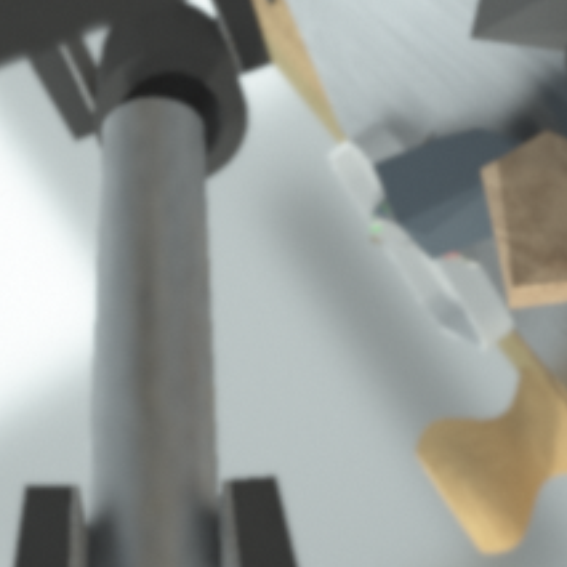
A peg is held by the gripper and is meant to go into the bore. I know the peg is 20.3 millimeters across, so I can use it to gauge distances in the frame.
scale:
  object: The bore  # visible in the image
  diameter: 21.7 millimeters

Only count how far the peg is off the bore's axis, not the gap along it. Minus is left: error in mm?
-4 mm
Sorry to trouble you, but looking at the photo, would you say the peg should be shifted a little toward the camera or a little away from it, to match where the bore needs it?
away
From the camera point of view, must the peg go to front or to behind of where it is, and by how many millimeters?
To behind, 3 mm
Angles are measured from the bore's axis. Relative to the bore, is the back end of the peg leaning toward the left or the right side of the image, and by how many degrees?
Toward the left side, 3 degrees
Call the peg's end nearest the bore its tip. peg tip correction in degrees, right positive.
-3
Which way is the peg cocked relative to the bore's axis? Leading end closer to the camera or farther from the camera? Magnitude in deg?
24° closer
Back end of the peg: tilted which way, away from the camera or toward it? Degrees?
Away from the camera, 24°
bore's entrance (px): [171, 120]
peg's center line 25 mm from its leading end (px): [153, 231]
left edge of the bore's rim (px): [120, 124]
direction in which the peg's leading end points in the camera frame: [-0.02, -0.80, 0.60]
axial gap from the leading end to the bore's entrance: 8 mm
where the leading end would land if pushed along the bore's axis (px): [152, 108]
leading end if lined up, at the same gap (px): [173, 138]
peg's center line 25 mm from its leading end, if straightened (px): [156, 189]
